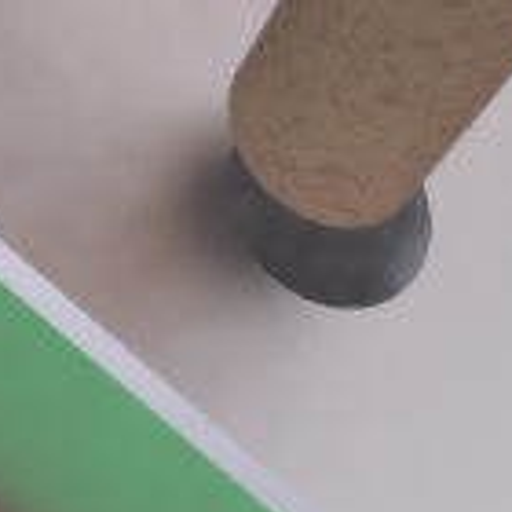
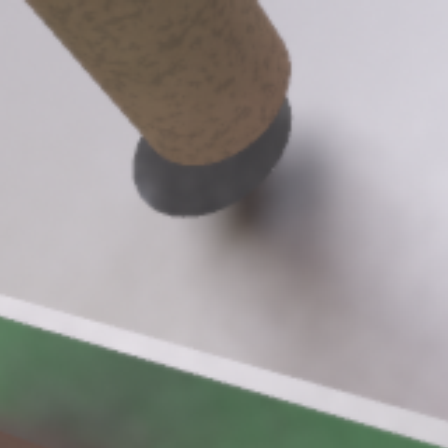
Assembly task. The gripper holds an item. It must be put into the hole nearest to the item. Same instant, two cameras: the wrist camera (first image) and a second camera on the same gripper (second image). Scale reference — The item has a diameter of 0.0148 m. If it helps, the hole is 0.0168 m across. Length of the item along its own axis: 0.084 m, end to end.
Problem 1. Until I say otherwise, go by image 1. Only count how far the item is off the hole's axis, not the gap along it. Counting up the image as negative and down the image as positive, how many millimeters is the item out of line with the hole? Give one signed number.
-1 mm
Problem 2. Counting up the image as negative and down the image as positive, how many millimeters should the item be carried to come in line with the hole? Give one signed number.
+1 mm
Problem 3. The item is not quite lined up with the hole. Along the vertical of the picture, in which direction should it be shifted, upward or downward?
Downward
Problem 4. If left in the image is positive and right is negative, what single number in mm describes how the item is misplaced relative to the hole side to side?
+3 mm
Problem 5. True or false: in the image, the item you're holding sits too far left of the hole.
True
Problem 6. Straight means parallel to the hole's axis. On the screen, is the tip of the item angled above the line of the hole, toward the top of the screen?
No
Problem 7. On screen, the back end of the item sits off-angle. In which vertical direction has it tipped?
Up
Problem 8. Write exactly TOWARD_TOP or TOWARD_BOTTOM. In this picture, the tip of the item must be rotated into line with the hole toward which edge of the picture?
TOWARD_TOP
